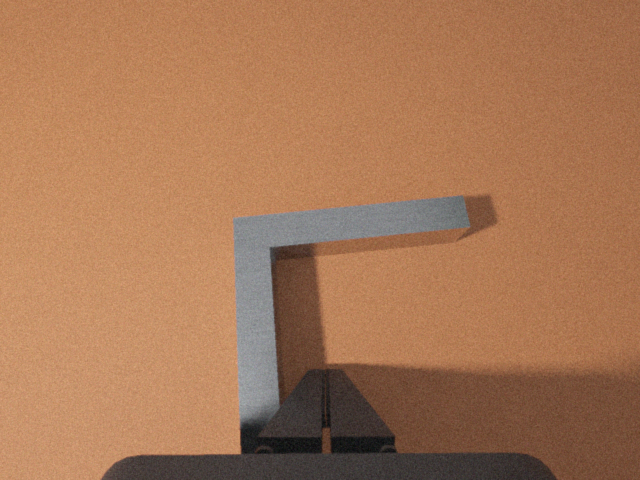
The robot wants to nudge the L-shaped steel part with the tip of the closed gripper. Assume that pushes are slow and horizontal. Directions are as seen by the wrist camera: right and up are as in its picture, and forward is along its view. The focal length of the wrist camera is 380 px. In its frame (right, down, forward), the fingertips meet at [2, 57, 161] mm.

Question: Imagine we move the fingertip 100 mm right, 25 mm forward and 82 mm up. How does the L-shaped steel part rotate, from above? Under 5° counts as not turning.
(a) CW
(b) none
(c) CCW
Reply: b
